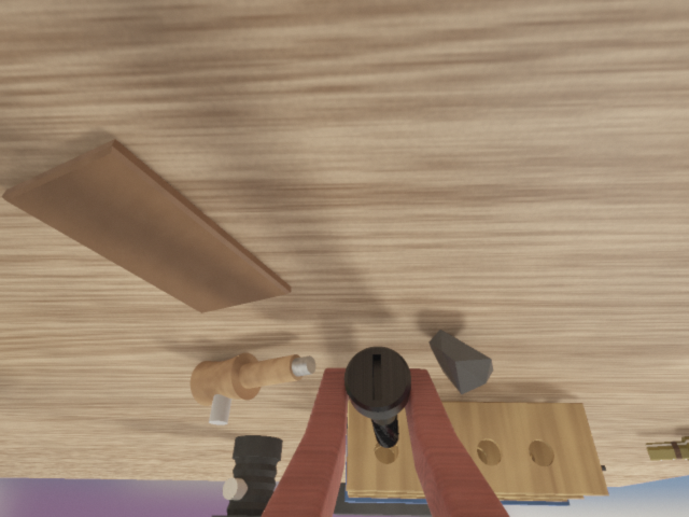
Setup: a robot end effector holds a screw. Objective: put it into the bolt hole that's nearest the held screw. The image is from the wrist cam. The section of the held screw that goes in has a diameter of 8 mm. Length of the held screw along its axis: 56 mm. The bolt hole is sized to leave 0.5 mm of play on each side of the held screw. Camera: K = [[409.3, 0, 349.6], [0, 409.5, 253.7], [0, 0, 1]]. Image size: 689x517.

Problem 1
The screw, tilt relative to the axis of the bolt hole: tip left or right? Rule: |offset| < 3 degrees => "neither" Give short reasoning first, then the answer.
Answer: Tip at [387, 435]
50 mm back along its center line: [378, 385]
If it were straight, that would be at [399, 395]
The difference has a component of 20.1 px left
At about 4.26 px/mm, that's 20.1 / 4.26 = 4.7 mm
Its back end leans asin(4.7 / 50) = 5° that way, so its tip points right
So: right

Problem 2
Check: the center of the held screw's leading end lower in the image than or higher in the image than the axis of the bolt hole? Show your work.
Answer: Tip at [387, 435], bolt hole at [386, 450]
Gap along the axis ≈ 17.6 mm
Pushed straight in, it lands at [384, 444]
Its miss has a component of 5.7 px up in the image
Scale that way ≈ 2.97 px/mm
Offset = 5.7 / 2.97 = 1.9 mm
So: higher

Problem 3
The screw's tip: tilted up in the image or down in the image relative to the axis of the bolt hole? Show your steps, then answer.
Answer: Tip at [387, 435]
50 mm back along its center line: [378, 385]
If it were straight, that would be at [399, 395]
The difference has a component of 10.4 px up in the image
At about 4.33 px/mm, that's 10.4 / 4.33 = 2.4 mm
Its back end leans asin(2.4 / 50) = 3° that way, so its tip points down in the image
So: down
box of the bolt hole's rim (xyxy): [374, 437, 398, 463]
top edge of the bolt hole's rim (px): [385, 437]
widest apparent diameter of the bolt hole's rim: 27 px
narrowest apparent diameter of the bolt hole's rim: 24 px
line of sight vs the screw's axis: 13 degrees
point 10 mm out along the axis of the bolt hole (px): [388, 445]
